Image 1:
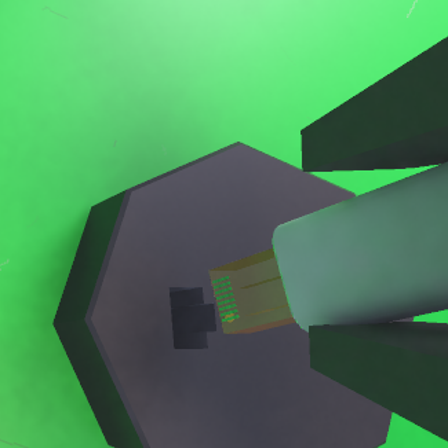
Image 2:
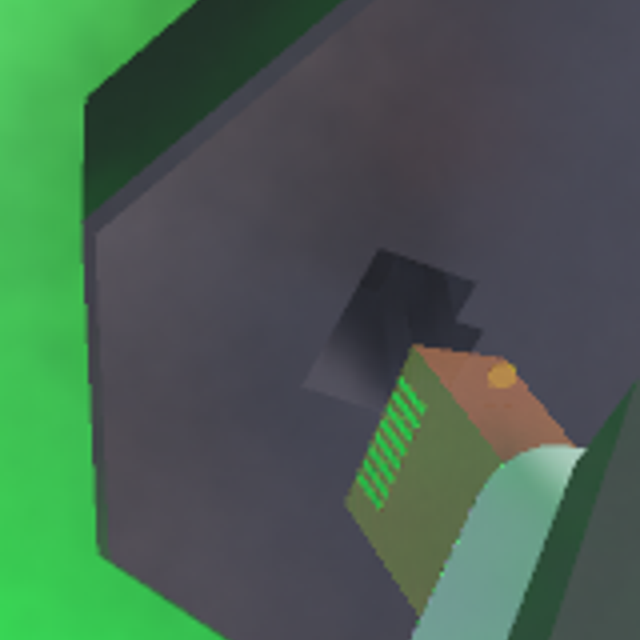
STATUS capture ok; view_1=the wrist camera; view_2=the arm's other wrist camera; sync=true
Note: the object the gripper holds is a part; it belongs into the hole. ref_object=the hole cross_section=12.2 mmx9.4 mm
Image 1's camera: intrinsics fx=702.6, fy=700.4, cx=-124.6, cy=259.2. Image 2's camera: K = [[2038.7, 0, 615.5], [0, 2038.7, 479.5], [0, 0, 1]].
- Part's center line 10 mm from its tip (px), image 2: [491, 523]
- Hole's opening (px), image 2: [388, 335]

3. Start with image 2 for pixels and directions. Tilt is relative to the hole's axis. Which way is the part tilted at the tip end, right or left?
Left

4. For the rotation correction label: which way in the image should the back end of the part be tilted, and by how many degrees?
Left, 18°

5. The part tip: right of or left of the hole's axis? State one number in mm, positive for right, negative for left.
+1.2

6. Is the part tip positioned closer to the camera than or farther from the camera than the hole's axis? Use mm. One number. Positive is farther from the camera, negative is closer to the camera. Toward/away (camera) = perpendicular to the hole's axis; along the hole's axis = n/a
-1.7

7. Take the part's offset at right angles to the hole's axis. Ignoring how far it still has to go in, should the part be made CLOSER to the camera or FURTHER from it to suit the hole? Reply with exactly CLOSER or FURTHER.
FURTHER
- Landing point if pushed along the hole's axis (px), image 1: [187, 307]
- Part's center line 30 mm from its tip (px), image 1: [404, 250]
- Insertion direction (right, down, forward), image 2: [-0.18, -0.64, 0.74]
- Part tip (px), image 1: [228, 302]
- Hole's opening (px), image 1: [188, 317]
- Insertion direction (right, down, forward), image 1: [-0.15, 0.14, 0.98]
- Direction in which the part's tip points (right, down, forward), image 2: [-0.47, -0.57, 0.67]
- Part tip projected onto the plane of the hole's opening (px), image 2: [402, 312]
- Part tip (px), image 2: [422, 428]
